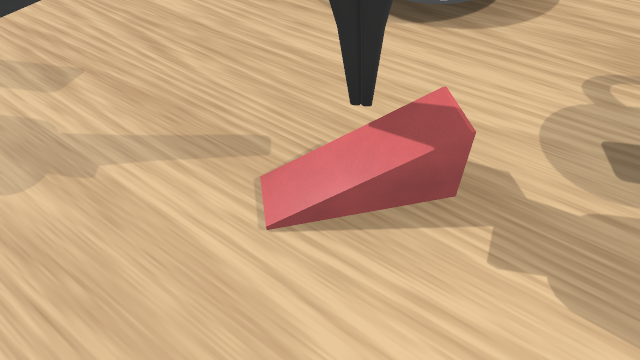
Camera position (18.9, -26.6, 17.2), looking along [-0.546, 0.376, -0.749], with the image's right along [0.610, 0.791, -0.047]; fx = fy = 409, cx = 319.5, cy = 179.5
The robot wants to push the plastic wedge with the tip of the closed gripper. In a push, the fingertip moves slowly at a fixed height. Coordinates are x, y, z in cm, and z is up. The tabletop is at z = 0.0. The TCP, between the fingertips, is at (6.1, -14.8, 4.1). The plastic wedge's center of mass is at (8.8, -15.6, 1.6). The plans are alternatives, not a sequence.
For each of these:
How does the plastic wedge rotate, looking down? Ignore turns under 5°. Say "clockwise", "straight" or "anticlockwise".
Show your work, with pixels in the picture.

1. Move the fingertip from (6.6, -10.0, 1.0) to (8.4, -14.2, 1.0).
Center of mass: (383, 163)
Path: (424, 107) to (395, 155)
Looking along the push, its line passes 0.1 cm left of the center of mass.
The fingertip meets that side 40° from head-on, so it slides along it, and the force ends up left of the center of mass.
That turns it clockwise.
Answer: clockwise

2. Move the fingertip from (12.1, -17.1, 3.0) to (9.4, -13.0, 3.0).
Center of mass: (383, 163)
Path: (413, 199) to (430, 128)
Looking along the push, its line passes 1.9 cm right of the center of mass.
Pushing on the right turns it counterclockwise.
Answer: anticlockwise

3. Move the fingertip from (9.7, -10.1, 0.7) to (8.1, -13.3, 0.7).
Center of mass: (383, 163)
Path: (462, 139) to (402, 149)
Looking along the push, its line passes 1.6 cm right of the center of mass.
Pushing on the right turns it counterclockwise.
Answer: anticlockwise

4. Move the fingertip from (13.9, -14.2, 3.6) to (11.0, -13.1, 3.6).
Center of mass: (383, 163)
Path: (492, 183) to (456, 136)
Looking along the push, its line passes 3.1 cm right of the center of mass.
Pushing on the right turns it counterclockwise.
Answer: anticlockwise

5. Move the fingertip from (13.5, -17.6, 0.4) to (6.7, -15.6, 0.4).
Center of mass: (383, 163)
Path: (418, 258) to (356, 158)
Looking along the push, its line passes 0.7 cm left of the center of mass.
Pushing on the left turns it clockwise.
Answer: clockwise
